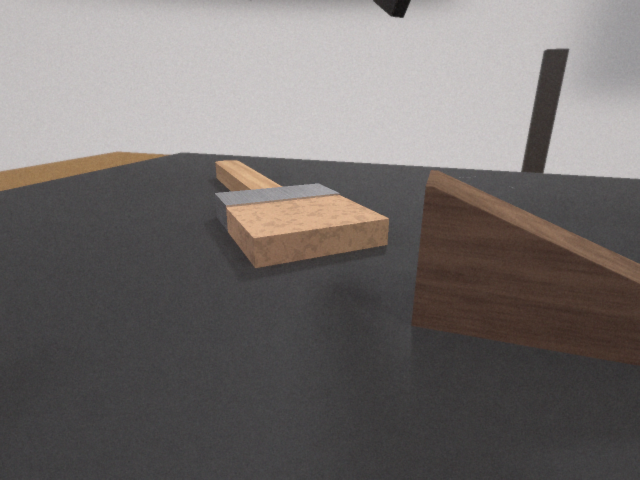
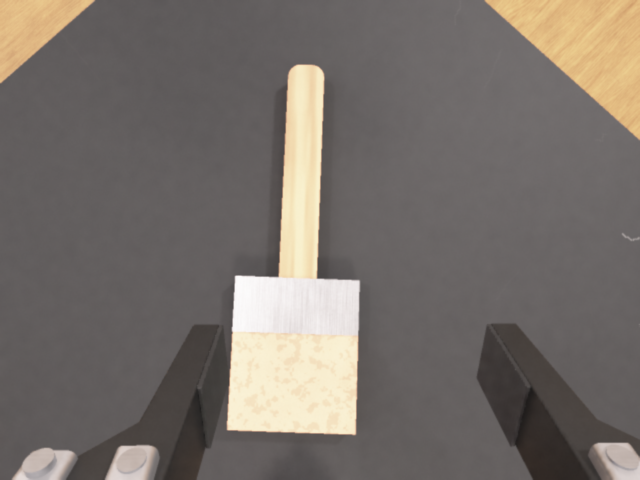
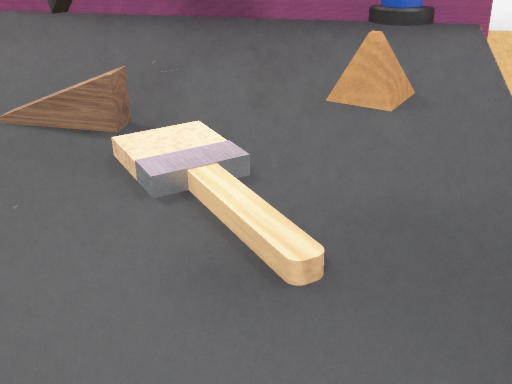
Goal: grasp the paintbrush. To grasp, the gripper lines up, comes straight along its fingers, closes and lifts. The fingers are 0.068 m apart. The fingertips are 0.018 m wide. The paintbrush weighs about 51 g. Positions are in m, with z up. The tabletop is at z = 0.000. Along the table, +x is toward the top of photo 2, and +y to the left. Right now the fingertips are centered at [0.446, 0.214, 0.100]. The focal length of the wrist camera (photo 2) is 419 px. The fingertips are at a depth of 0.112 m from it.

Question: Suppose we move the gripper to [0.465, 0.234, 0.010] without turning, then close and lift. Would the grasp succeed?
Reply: Yes

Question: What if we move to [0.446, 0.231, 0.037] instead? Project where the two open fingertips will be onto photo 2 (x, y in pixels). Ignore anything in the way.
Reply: [219, 328] and [382, 327]

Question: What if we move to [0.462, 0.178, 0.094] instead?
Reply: [358, 290] and [594, 290]
